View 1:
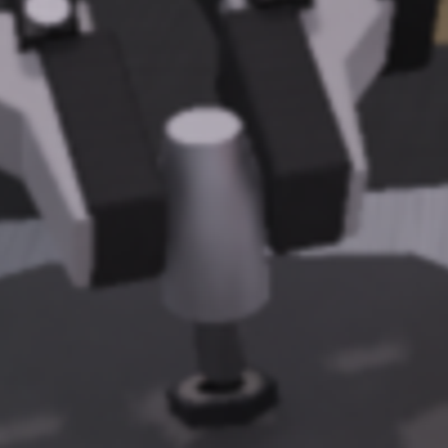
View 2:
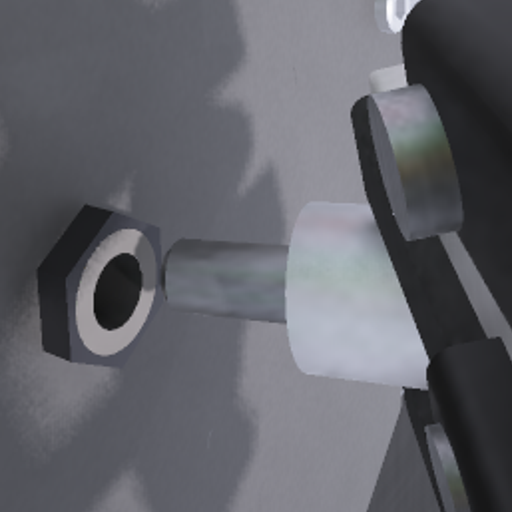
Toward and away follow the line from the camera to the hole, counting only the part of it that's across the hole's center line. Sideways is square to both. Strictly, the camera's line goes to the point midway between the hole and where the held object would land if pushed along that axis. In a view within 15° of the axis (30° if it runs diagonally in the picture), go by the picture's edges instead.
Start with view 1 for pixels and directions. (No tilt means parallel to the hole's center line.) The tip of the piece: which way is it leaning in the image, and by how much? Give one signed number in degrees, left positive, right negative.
3°
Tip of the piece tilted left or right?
Left
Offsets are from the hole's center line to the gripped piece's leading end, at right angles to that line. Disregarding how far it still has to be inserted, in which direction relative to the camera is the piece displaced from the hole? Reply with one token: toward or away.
toward
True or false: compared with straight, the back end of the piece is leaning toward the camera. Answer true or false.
true
